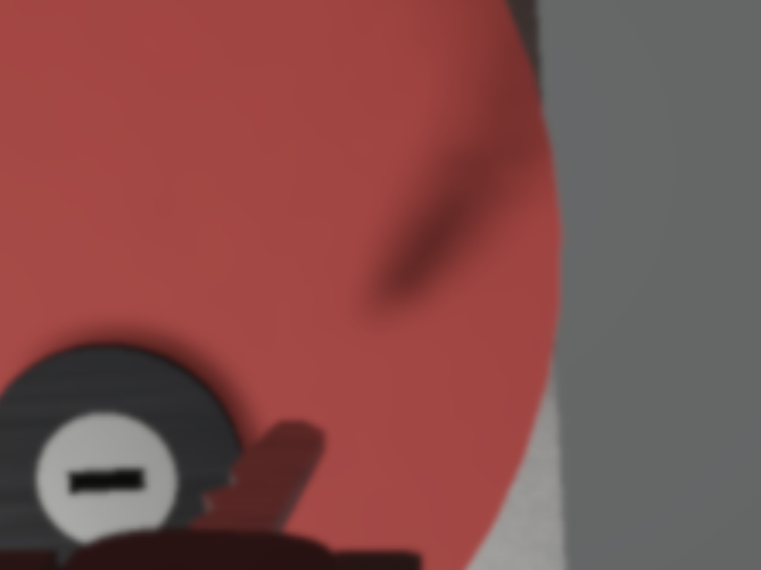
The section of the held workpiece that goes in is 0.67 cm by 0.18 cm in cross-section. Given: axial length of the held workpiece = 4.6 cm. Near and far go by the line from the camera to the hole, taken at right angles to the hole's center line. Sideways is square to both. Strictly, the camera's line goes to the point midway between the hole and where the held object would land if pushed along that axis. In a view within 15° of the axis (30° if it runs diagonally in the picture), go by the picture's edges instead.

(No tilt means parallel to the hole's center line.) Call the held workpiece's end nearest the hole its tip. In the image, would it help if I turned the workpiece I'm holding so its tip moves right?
No
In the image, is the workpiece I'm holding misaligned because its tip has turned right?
Yes
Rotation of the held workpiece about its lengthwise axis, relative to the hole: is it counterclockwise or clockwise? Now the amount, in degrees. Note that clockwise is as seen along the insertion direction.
clockwise, 3 deg
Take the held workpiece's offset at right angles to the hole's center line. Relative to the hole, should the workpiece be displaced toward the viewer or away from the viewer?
Away from the viewer
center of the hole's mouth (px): [106, 480]
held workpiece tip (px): [293, 429]
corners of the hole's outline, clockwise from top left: [67, 470], [144, 466], [146, 490], [69, 494]
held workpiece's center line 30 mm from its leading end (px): [214, 558]
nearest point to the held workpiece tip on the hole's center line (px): [90, 511]
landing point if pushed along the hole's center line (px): [299, 401]
